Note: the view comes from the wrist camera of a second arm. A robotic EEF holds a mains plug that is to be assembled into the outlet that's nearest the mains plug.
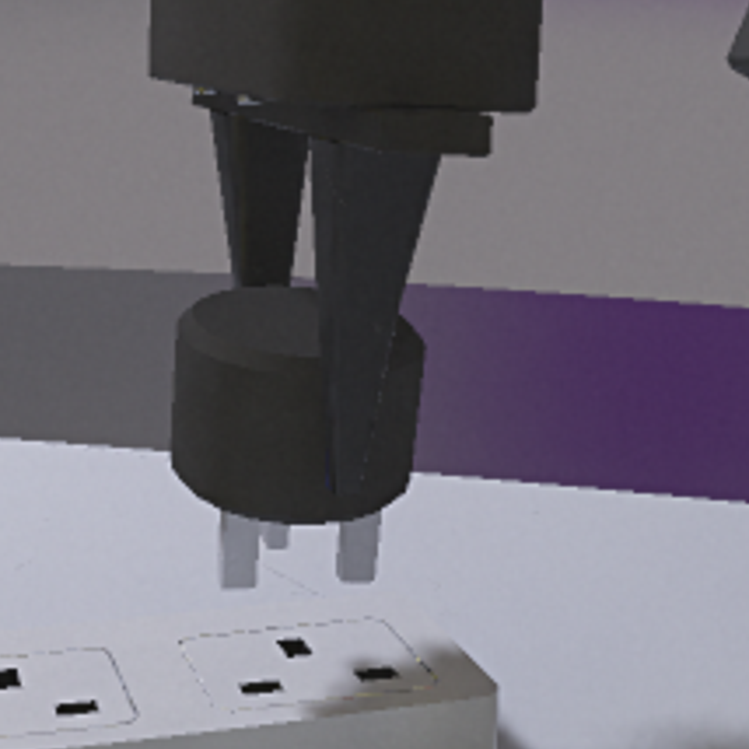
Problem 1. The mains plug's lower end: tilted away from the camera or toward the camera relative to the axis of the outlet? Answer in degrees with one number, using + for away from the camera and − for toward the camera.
7

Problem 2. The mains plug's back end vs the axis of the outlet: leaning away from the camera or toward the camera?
toward

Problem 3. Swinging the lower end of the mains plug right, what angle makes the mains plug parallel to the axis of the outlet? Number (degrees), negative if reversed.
4

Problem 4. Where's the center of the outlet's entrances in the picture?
(305, 661)

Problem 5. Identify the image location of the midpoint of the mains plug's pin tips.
(282, 558)

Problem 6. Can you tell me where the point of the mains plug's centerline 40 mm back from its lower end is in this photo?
(299, 352)

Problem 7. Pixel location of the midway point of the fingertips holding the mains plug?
(298, 451)

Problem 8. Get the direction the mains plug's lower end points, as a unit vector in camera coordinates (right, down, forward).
[-0.11, 0.89, 0.43]

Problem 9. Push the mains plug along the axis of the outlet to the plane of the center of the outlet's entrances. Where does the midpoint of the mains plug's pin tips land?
(283, 663)
